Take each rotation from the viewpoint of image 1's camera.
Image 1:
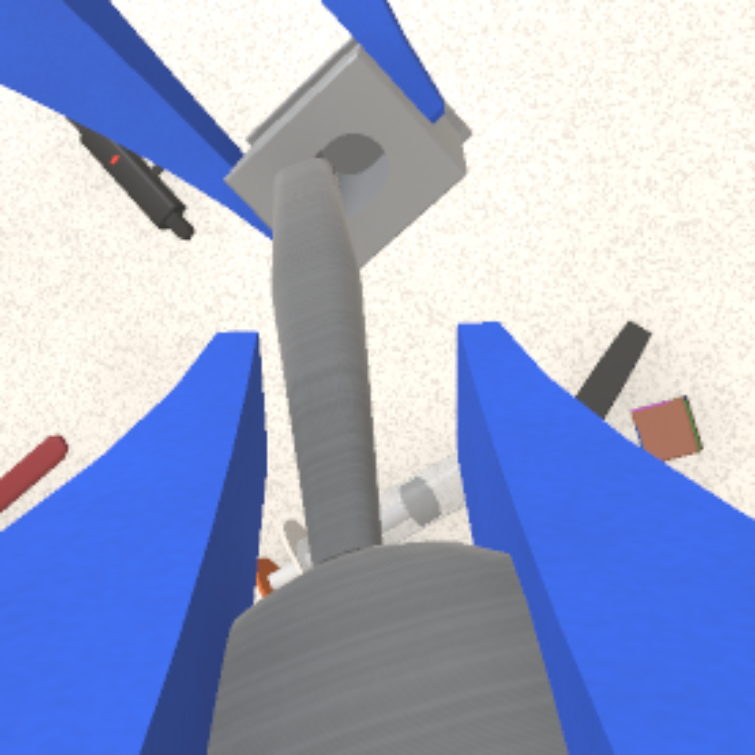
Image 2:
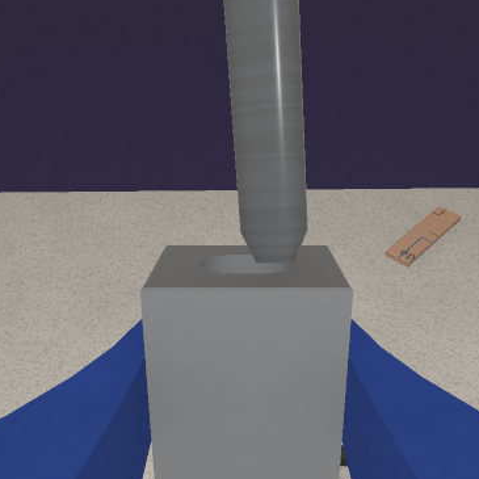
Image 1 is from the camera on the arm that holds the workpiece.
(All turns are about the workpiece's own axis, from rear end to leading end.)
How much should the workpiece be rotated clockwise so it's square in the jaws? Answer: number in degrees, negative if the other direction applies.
18
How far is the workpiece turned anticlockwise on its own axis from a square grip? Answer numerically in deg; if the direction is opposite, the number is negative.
18
